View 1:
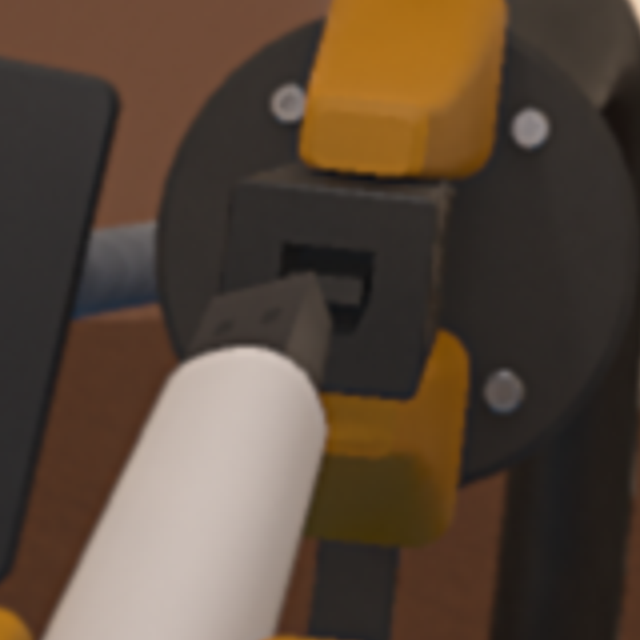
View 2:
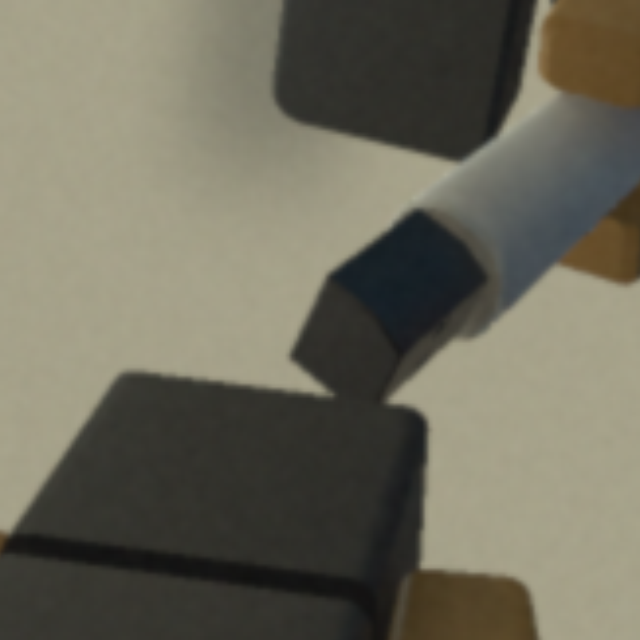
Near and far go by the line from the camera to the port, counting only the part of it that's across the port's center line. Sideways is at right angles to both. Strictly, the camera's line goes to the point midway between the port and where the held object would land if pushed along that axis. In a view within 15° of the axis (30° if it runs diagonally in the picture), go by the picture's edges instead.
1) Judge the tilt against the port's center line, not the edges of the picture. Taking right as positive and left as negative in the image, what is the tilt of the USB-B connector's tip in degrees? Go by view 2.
-19.9°
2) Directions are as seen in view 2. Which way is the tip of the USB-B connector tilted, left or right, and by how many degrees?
Left, 19.9 degrees
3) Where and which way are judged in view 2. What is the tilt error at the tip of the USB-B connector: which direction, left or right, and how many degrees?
Left, 19.9°
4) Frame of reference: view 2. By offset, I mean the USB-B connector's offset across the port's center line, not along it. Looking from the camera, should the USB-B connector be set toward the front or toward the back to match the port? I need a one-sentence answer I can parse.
It should be set toward the back.
